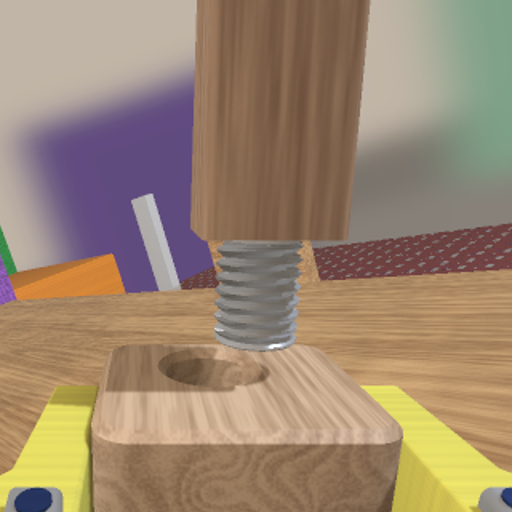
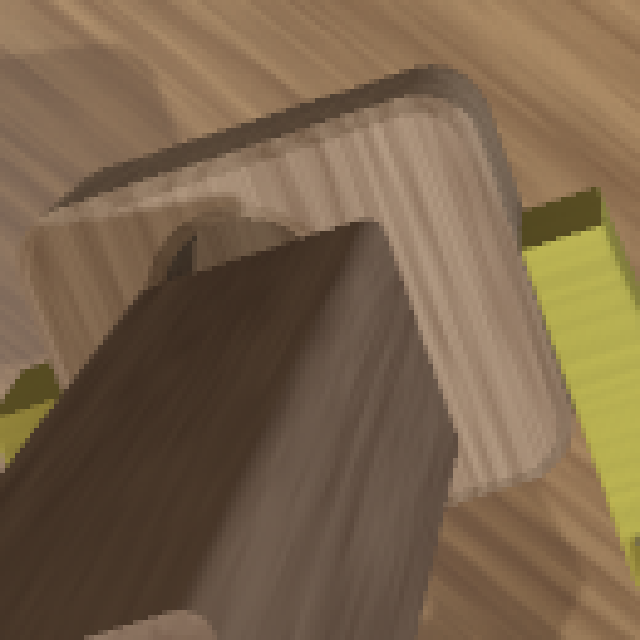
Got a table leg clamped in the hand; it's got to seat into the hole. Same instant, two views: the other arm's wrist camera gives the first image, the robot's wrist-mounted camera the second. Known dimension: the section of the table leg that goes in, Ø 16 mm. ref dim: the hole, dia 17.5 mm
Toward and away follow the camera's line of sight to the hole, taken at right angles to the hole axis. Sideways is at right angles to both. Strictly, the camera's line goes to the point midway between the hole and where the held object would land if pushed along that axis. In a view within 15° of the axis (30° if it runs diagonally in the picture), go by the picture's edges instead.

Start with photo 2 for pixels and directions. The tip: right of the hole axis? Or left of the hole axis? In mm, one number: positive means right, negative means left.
7.5
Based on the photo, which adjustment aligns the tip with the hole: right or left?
Left
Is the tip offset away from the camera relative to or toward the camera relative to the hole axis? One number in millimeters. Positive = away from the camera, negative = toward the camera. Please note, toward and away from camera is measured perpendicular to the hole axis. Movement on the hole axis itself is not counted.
-4.1
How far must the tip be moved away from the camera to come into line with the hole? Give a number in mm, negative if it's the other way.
4.1
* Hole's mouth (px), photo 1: [209, 366]
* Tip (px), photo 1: [254, 338]
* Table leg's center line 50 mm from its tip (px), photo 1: [270, 55]
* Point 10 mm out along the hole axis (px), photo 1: [210, 318]
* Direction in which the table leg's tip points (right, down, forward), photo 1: [0.00, 0.97, 0.25]
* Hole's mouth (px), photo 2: [246, 305]
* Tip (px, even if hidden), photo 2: [323, 320]
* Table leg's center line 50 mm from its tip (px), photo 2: [252, 475]
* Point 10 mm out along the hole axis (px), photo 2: [232, 329]
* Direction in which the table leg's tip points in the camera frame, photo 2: [0.00, -0.29, 0.96]
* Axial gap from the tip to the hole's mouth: 6.7 mm
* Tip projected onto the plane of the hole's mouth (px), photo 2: [330, 305]
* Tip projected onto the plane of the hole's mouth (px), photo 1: [252, 371]
